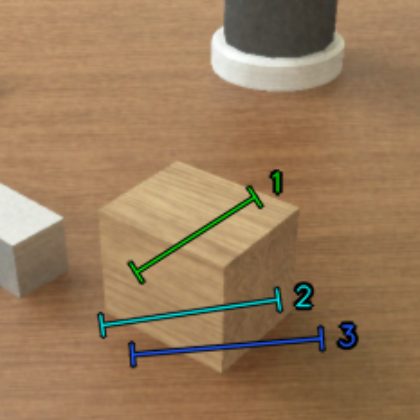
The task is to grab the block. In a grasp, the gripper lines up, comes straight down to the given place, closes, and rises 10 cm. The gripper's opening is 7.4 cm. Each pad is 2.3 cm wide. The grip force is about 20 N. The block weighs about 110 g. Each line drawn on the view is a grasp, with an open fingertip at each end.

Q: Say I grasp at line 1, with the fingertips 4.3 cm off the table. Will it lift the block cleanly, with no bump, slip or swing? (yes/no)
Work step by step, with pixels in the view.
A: Open fingertips: (136, 272) and (254, 197)
Way in: clear.
The fingers overlap it by 1.0 cm from their tips.
Width at the pads: 5.2 cm
Once gripped, the pads press on it head-on.
Weight: about 110 g
Center of mass: (198, 262), 0.2 cm horizontally from the middle of where it's gripped
The pads can hold that.
Answer: yes
